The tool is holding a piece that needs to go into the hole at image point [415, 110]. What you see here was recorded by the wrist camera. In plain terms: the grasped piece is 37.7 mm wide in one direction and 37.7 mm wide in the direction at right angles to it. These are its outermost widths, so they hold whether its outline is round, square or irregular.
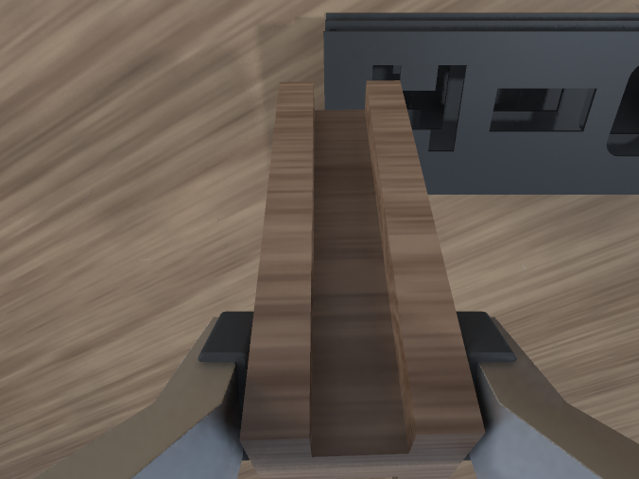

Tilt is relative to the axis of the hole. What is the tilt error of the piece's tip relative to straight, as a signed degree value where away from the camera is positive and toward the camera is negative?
-15°
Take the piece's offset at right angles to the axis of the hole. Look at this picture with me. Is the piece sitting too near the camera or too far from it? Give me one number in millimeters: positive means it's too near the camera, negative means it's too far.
+16.8 mm
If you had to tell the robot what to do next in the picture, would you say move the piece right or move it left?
I'd say move it right.
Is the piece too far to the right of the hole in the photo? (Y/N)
N
